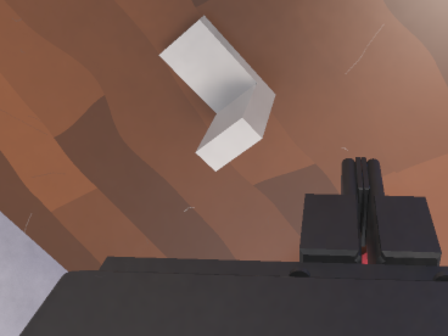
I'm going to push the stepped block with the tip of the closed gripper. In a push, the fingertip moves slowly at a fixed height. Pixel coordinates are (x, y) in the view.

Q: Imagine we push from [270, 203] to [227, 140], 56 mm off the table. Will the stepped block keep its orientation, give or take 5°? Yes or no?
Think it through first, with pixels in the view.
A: In the view, it goes mostly up.
The center of mass is at [228, 100]. Projected to the push's height, it's at [216, 123].
The push's line passes through the center of mass.
Pushing up, through the center of mass, slides it with almost no turn.
Answer: Yes
